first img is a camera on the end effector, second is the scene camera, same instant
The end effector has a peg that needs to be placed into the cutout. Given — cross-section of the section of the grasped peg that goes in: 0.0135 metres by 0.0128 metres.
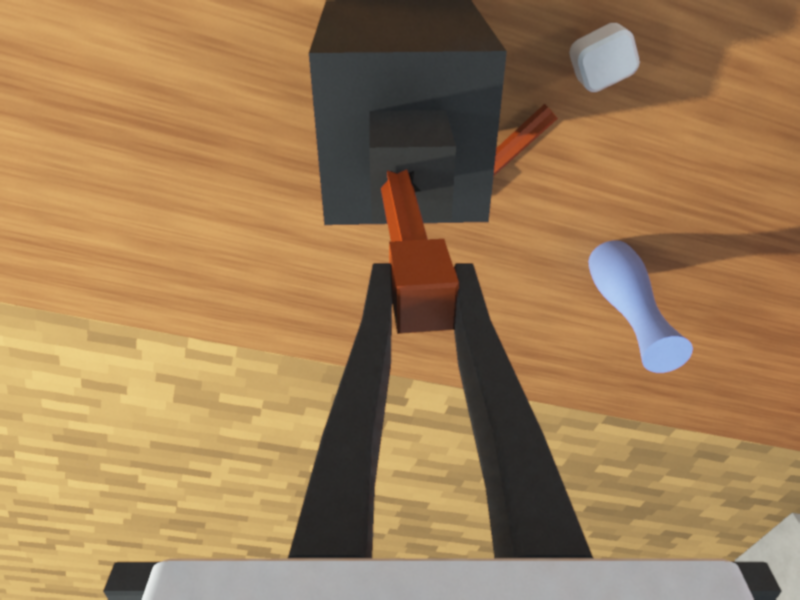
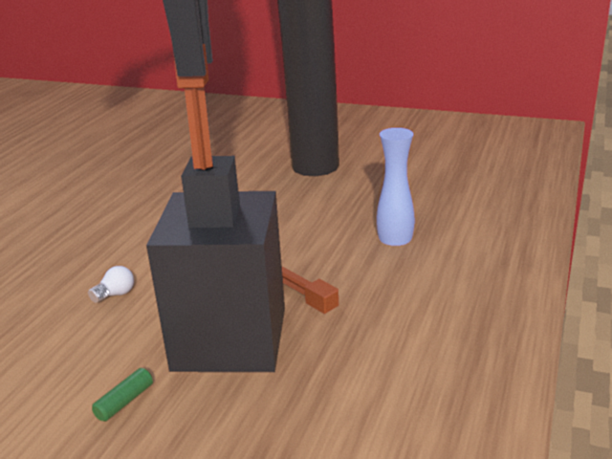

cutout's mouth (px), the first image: [402, 185]
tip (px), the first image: [396, 182]
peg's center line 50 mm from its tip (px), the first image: [412, 245]
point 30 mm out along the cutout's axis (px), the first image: [405, 221]
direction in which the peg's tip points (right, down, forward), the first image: [-0.11, -0.60, 0.79]
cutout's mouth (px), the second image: [207, 167]
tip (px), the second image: [202, 166]
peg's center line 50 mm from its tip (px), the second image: [195, 99]
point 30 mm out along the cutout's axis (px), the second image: [202, 129]
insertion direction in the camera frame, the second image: [0.05, 0.87, 0.49]
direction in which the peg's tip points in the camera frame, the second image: [0.05, 0.91, 0.42]
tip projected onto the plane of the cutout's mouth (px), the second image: [203, 169]
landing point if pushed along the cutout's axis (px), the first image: [396, 180]
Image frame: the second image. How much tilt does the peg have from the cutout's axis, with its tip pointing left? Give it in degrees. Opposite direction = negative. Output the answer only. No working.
1
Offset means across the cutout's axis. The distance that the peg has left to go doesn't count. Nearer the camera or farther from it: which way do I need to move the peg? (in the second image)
Farther from it.
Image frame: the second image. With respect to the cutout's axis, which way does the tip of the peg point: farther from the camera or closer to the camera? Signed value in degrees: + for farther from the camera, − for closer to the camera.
-4
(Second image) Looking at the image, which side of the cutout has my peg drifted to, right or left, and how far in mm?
Left, 3.0 mm
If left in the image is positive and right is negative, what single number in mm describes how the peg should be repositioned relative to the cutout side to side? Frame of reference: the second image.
-3.0 mm
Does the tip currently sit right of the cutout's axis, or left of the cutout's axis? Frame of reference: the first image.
left
